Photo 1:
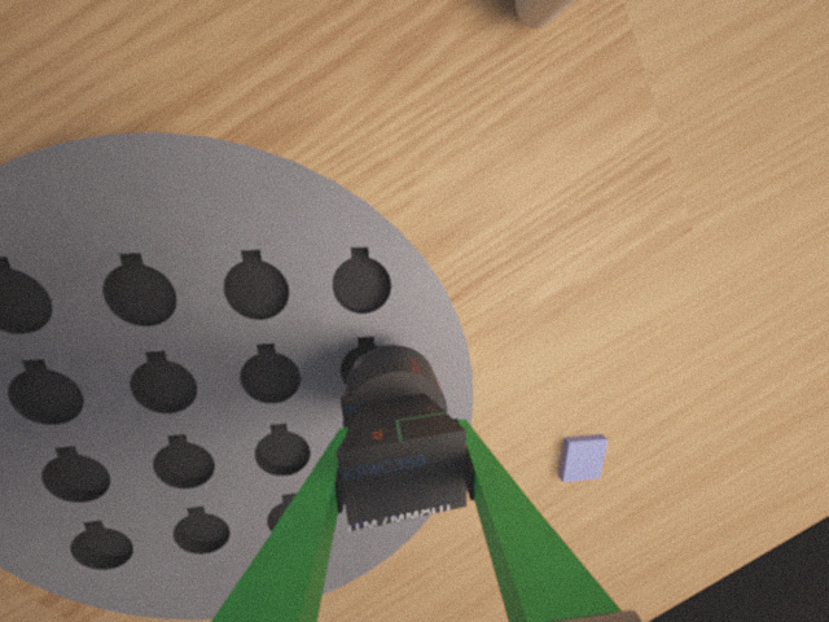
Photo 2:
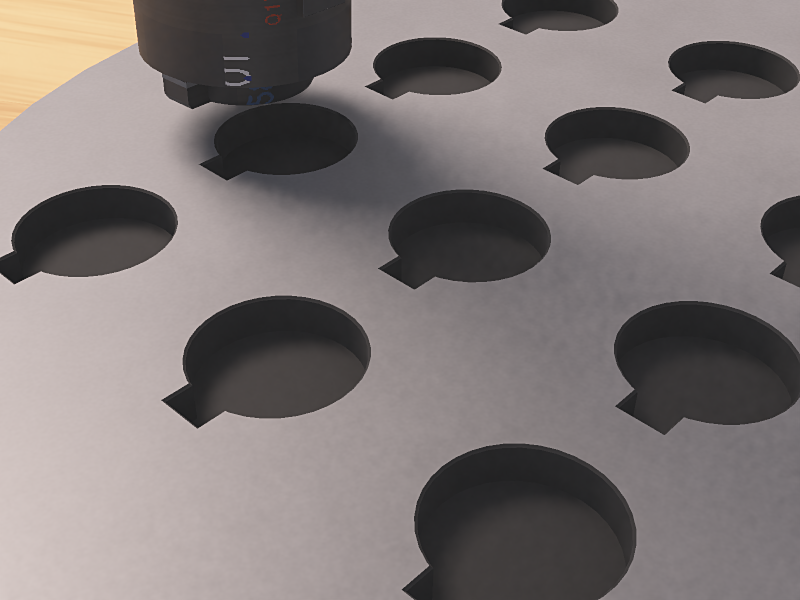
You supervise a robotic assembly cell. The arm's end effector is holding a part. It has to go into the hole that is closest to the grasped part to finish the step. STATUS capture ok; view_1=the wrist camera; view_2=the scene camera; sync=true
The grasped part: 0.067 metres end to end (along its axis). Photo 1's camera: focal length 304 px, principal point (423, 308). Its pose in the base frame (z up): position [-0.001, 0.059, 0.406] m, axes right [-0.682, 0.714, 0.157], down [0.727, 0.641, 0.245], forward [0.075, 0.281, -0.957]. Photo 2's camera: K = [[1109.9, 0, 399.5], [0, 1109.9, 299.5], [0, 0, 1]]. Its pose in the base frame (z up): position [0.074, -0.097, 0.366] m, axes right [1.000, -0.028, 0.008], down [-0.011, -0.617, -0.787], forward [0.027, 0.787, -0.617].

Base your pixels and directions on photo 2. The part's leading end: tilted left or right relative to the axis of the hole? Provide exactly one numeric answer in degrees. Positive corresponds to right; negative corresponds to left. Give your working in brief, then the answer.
Leading end at (247, 77)
10 mm back along its center line: (245, 31)
If it were straight, that would be at (244, 32)
The difference has a component of 1.0 px right
At about 4.95 px/mm, that's 1.0 / 4.95 = 0.2 mm
Its tail end leans asin(0.2 / 10) = 1° that way, so its leading end points left
Final answer: -1
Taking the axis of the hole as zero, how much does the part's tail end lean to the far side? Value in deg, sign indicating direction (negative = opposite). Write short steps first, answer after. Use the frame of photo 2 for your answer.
If it were straight, the part would be seen about 63° from end-on
It's seen about 66° from end-on
Its tail end leans 66 - 63 = 3° to the far side, so its leading end points to the near side
Final answer: +3
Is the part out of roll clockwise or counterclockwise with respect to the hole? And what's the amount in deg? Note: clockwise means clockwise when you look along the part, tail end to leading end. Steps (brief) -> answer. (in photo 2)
Across its leading end, its midline runs from (189, 100) to (301, 56)
Matched to the hole, that would run from (187, 99) to (303, 56)
So it's rolled about 2° counterclockwise
Final answer: counterclockwise, 2 degrees
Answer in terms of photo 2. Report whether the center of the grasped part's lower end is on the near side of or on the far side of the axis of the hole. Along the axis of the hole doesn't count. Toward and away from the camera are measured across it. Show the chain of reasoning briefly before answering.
Photo 2: leading end at (247, 77), hole at (286, 137)
Photo 1: leading end at (390, 376), hole at (368, 370)
Let g be the gap along the axis, d the offset away from photo 2's camera, and s the offset to the right in photo 2
s ≈ -7.0 mm
In photo 2 it looks 12.7 mm out along the axis: 0.87 g + 0.49 d + 0.01 s = 12.7
In photo 1 it looks 11.5 mm across the axis (right is positive): 0.84 d - 0.55 s = 11.5
Solving: g = 9.5 mm, d = 9.1 mm
Final answer: far side
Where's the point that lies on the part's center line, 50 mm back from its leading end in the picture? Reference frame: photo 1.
(400, 443)
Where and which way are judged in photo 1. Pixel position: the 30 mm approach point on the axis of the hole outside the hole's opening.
(366, 399)
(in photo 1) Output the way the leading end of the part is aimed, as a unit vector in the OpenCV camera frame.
[-0.18, -0.29, 0.94]
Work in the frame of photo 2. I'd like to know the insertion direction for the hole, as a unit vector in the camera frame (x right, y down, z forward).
[-0.01, 0.79, 0.62]
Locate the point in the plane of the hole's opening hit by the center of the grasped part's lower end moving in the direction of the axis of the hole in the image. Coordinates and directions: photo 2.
(251, 117)
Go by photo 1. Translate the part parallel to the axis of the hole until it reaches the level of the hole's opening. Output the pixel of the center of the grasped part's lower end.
(389, 368)
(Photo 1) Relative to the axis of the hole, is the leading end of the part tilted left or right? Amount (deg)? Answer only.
left, 1 degree
